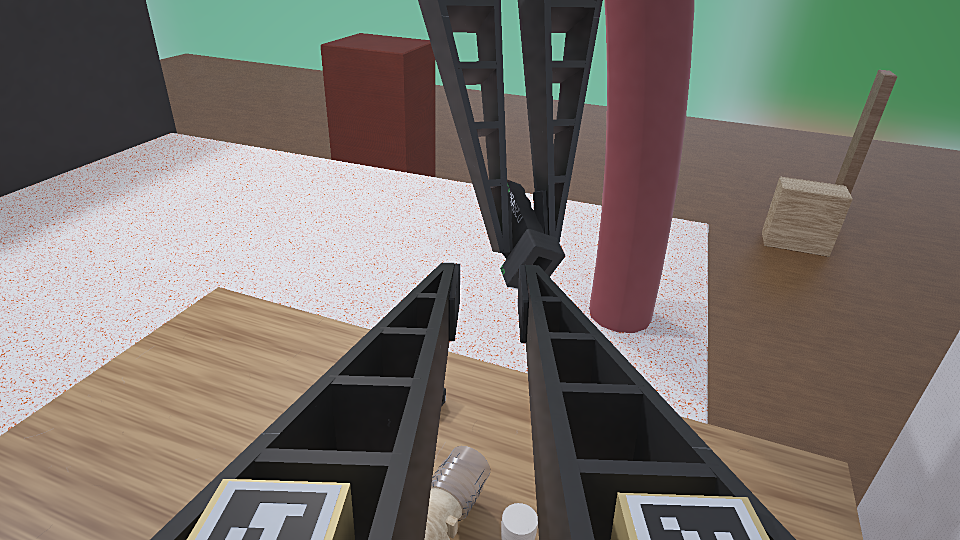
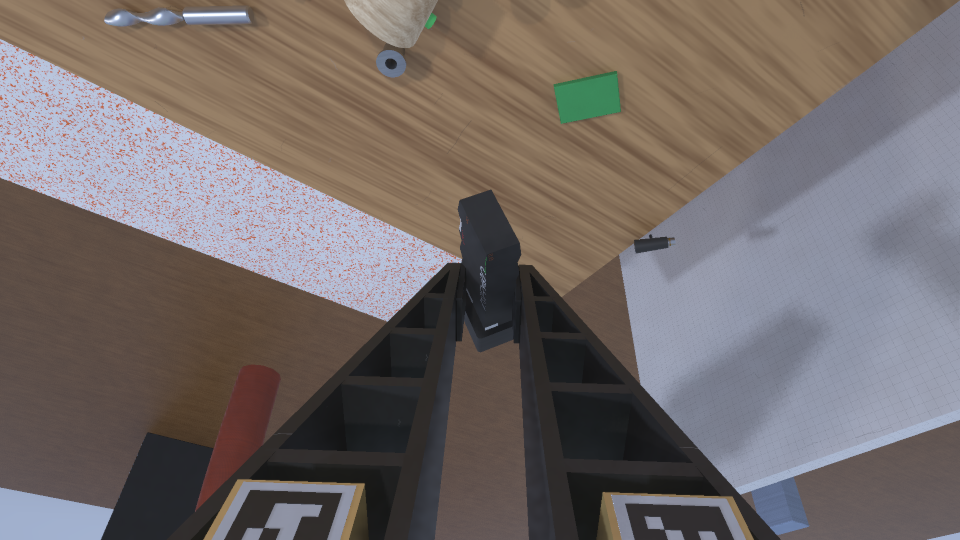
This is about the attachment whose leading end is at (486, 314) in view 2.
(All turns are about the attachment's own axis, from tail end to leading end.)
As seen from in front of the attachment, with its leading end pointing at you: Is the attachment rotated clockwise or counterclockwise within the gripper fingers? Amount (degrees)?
Clockwise, 24.5 deg
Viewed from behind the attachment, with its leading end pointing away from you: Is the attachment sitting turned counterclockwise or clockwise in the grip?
Counterclockwise
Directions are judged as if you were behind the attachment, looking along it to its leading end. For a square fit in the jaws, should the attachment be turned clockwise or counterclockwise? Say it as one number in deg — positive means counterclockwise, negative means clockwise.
-24.5
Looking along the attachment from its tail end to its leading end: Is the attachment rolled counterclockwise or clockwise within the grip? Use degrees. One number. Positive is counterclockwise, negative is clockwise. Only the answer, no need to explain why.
24.5
